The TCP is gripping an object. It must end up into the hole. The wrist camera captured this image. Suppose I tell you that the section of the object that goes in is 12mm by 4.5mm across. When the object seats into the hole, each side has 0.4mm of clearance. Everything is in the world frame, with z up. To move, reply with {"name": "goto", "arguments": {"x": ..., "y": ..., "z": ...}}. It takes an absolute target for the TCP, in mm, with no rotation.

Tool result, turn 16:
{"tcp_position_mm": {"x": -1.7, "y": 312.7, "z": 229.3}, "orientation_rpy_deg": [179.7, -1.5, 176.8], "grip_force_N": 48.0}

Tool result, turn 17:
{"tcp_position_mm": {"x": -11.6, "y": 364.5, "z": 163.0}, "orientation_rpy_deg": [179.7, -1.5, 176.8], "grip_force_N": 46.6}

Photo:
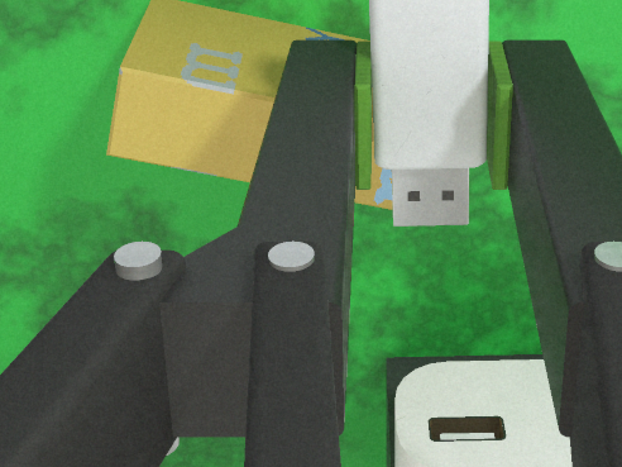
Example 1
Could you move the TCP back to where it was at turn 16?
{"name": "goto", "arguments": {"x": -1.7, "y": 312.7, "z": 229.3}}
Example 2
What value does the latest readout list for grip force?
46.6 N
